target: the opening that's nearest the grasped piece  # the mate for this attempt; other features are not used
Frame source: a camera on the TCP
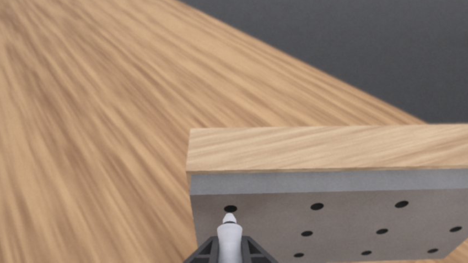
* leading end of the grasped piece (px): x=229, y=215
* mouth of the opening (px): x=230, y=208
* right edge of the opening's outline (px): x=237, y=208
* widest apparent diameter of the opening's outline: 14 px
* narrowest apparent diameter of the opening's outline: 7 px
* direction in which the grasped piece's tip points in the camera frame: [-0.03, -0.66, 0.75]
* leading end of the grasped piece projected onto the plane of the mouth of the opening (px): x=228, y=200
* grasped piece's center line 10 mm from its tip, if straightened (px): x=230, y=242
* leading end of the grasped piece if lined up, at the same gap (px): x=231, y=223
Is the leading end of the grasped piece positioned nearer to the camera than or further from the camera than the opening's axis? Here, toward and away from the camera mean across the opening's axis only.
nearer
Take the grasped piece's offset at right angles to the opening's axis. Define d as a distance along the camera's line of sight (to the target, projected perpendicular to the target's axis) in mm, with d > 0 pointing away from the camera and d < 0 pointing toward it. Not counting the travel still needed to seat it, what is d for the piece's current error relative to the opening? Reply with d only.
-6
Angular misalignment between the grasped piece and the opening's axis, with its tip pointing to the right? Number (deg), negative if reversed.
0
